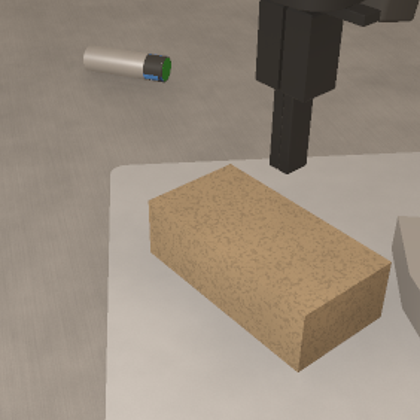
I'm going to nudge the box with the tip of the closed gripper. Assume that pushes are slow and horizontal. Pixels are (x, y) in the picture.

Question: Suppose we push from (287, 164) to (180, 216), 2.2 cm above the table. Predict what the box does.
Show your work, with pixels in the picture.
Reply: In the picture, it goes mostly left.
The center of mass is at (260, 256). Projected to the push's height, it's at (261, 249).
The push's line passes above the center of mass.
Pushing left, above the center of mass, turns it counterclockwise.
Answer: It slides, and turns counterclockwise by about 35° (seen from above).
